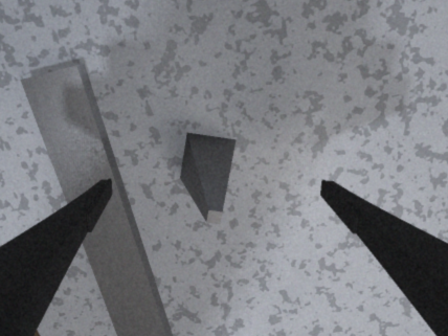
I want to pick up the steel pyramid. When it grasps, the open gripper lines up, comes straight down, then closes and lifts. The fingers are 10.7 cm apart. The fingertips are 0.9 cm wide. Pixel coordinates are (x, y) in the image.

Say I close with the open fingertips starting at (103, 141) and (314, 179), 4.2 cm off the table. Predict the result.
The fingers miss it, and close on air.
